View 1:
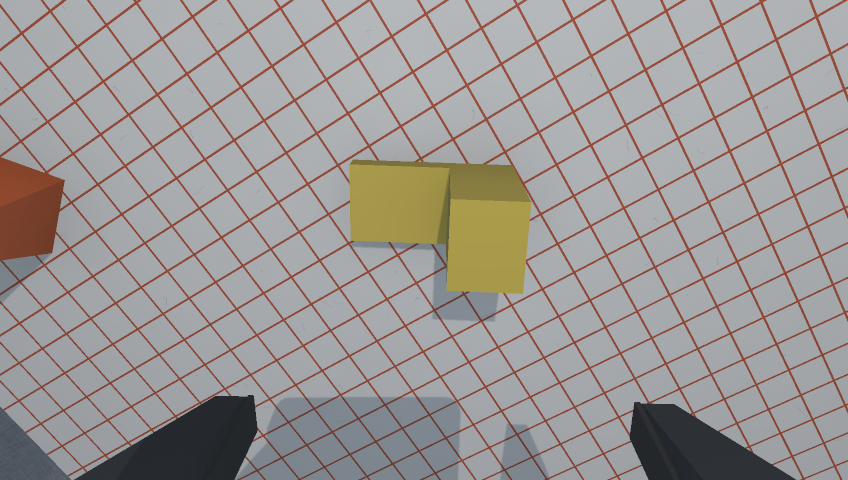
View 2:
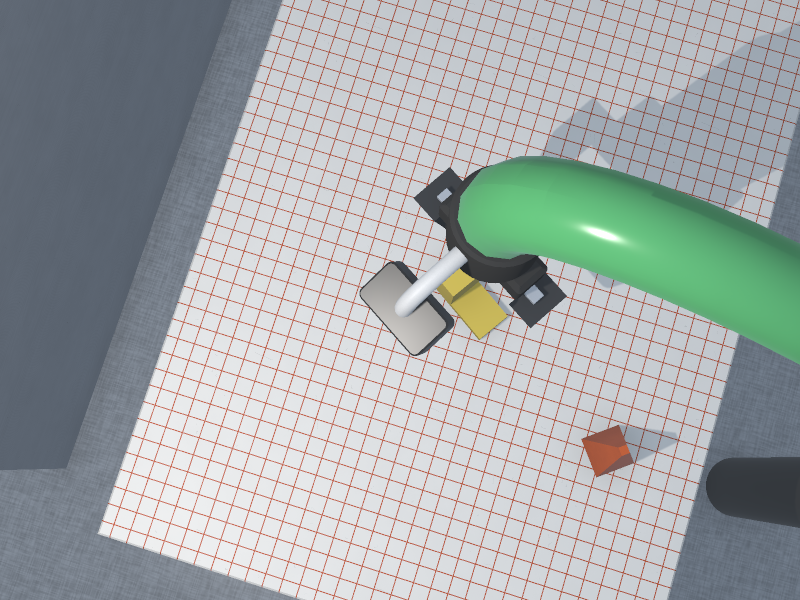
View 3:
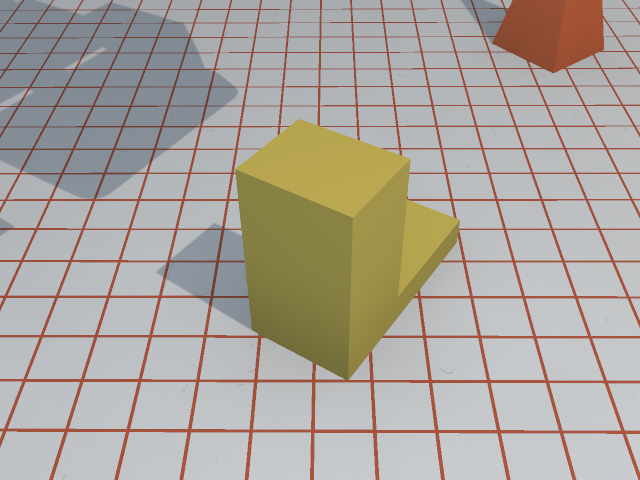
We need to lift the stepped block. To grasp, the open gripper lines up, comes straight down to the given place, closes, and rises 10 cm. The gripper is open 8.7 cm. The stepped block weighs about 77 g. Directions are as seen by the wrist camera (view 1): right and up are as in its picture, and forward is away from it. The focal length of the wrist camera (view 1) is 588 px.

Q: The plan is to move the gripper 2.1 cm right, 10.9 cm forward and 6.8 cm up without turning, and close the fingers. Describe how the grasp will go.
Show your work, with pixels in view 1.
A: Open fingertips: (379, 173) and (587, 174)
Their height above the table: 2.9 cm
Way in: clear.
The fingers overlap it by 3.5 cm from their tips.
Width at the pads: 2.8 cm
Once gripped, the pads press on it head-on.
Weight: about 77 g
Center of mass: (464, 217), 1.9 cm horizontally from the middle of where it's gripped
The pads can hold that.
Answer: It's held firmly, and lifts cleanly.

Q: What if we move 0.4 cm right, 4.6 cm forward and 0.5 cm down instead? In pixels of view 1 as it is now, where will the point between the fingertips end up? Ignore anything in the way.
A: (450, 388)

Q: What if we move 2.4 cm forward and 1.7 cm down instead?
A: (439, 452)
